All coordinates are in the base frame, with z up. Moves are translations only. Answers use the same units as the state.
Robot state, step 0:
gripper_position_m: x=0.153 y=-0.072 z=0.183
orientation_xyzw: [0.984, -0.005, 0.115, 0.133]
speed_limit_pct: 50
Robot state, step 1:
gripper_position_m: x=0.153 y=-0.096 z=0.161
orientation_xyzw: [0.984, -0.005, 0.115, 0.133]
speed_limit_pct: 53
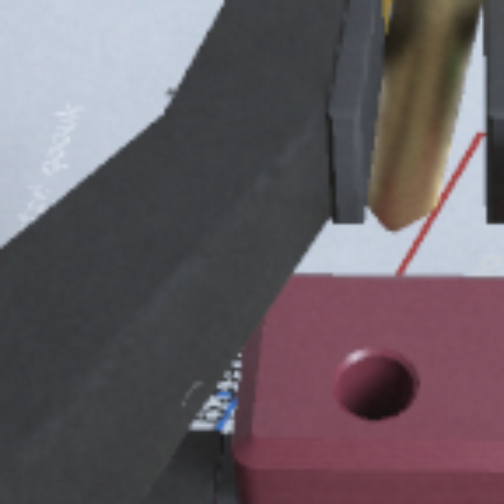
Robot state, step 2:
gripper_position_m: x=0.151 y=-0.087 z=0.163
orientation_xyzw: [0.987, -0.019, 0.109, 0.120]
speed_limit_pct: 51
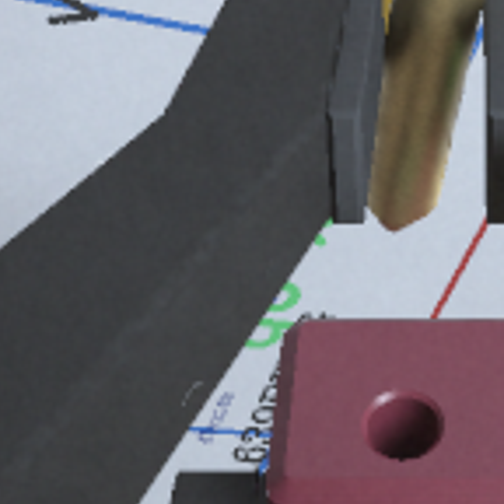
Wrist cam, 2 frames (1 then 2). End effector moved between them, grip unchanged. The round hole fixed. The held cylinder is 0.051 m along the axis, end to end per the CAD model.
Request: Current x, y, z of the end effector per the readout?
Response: x=0.151 y=-0.087 z=0.163
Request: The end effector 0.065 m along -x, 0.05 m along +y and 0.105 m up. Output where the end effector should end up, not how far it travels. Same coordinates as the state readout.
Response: x=0.086 y=-0.037 z=0.268
